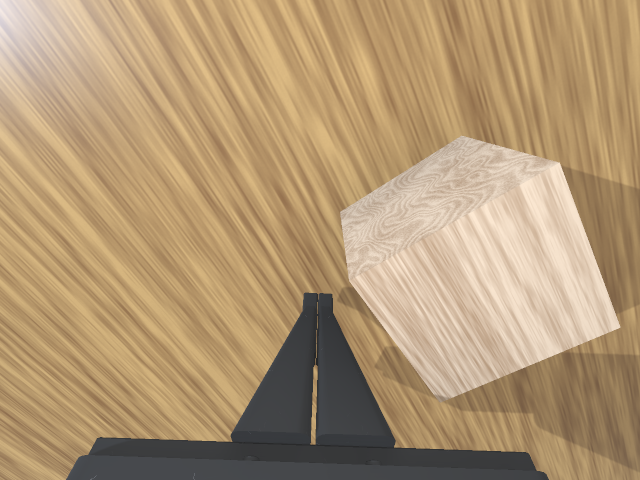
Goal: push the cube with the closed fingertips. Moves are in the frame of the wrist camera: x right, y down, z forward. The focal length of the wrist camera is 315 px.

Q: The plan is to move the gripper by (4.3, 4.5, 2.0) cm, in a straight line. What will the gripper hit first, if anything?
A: Nothing

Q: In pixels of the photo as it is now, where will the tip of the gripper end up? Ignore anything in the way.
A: (398, 377)

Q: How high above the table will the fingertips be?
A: 1.4 cm
